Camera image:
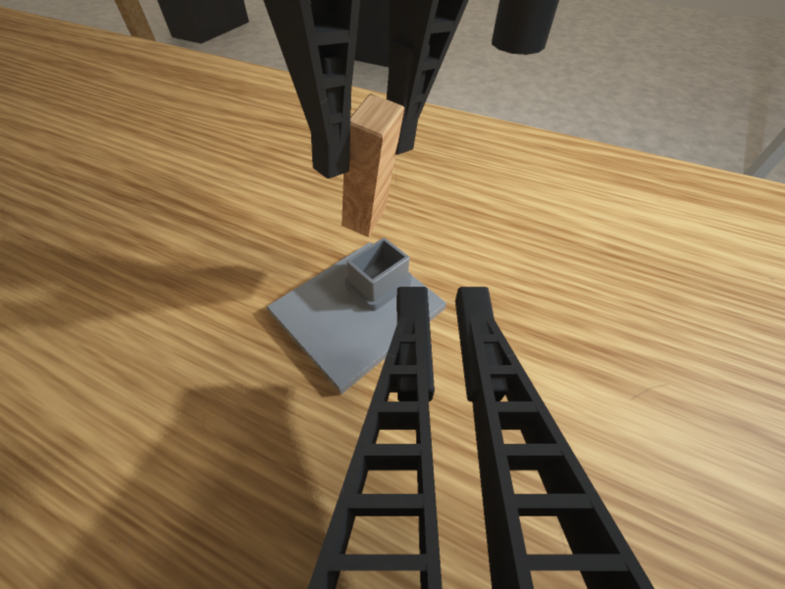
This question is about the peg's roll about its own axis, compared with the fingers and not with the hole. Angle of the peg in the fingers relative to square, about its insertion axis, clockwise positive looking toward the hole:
-26°

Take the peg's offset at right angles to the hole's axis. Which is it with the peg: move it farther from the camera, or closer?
Move it closer to the camera, 10.7 mm.

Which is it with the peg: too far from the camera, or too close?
Too far from the camera, 10.7 mm.

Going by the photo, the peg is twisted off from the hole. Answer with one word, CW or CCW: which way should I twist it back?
CW

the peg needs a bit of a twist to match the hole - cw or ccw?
cw

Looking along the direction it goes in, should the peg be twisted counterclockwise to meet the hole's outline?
No.

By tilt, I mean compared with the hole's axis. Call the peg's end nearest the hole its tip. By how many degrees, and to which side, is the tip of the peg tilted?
7° to the left

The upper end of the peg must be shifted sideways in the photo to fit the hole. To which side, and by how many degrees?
Left, 7°

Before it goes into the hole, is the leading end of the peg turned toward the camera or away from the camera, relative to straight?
away

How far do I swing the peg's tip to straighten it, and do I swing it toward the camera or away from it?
9°, toward the camera

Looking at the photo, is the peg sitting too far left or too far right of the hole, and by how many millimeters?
Too far left, 6.1 mm

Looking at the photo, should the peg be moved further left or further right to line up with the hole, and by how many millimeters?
Further right, 6.1 mm

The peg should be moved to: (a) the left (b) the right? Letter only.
b
